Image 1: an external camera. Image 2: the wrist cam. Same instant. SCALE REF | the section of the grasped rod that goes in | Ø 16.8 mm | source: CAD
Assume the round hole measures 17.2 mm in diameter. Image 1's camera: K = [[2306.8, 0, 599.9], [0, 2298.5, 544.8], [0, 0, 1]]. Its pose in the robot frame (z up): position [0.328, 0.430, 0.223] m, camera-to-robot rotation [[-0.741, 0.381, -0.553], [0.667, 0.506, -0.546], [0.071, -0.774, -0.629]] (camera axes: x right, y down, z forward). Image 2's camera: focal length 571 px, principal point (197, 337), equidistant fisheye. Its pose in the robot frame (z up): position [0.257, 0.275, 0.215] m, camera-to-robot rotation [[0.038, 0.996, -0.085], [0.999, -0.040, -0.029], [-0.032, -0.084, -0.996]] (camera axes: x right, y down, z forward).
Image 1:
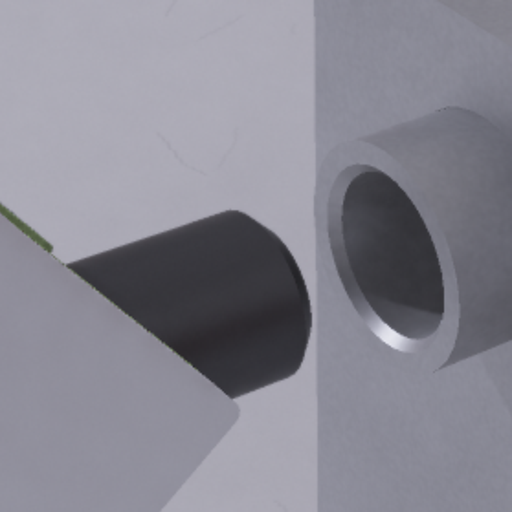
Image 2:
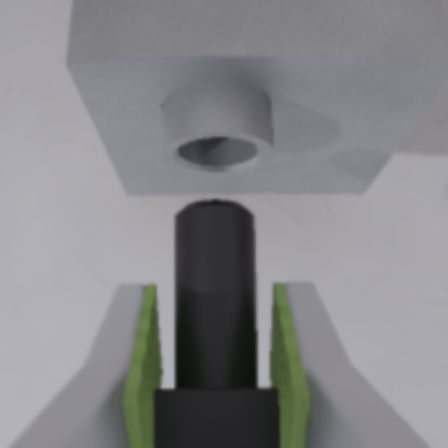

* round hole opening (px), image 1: (384, 259)
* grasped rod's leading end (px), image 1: (273, 288)
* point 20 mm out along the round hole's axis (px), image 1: (210, 323)
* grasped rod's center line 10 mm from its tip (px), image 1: (183, 321)
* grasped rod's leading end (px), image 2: (214, 208)
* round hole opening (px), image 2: (218, 155)
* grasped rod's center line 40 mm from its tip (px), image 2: (216, 404)
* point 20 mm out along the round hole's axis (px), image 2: (220, 245)
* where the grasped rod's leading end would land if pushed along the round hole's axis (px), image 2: (213, 154)
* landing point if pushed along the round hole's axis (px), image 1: (377, 250)
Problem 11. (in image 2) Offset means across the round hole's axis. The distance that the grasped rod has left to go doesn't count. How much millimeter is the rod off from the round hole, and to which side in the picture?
1.1 mm to the left
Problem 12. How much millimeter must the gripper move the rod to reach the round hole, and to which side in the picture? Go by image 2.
1.1 mm to the right
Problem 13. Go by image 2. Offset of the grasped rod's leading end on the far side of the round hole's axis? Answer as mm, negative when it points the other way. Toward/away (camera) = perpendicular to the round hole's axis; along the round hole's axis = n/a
-0.5
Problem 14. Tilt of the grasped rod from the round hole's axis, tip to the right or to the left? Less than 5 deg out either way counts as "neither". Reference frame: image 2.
neither
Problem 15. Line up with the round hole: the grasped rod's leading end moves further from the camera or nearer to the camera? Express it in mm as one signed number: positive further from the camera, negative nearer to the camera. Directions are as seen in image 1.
-0.6
